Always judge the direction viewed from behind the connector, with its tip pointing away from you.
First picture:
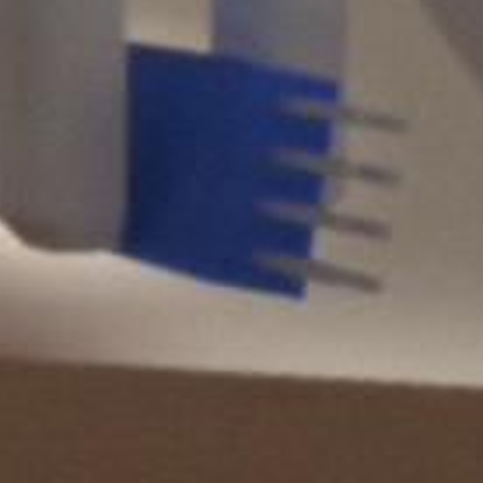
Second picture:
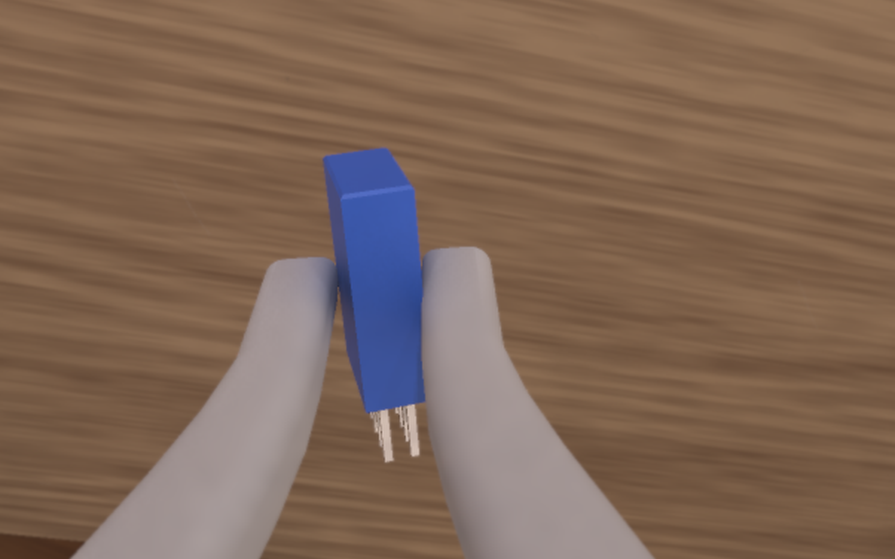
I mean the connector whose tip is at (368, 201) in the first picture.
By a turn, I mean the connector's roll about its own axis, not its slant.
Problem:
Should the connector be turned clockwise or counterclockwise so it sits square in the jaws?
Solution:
Clockwise

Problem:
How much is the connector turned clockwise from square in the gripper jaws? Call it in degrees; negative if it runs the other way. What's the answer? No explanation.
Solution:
-13

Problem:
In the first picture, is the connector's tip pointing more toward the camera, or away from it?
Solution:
Toward
